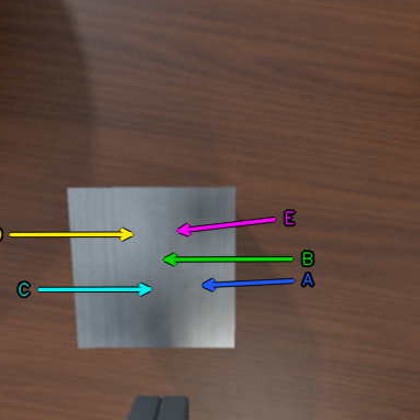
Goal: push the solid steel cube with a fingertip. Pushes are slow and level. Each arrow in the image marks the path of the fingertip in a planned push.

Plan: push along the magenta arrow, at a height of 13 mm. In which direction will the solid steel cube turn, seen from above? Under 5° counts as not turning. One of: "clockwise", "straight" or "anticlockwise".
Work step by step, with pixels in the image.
The push goes from (274, 219) to (179, 230).
In the image, it goes mostly left.
The center of mass is at (164, 259). Projected to the push's height, it's at (167, 256).
The push's line passes above the center of mass.
Pushing left, above the center of mass, turns it counterclockwise.
Answer: anticlockwise
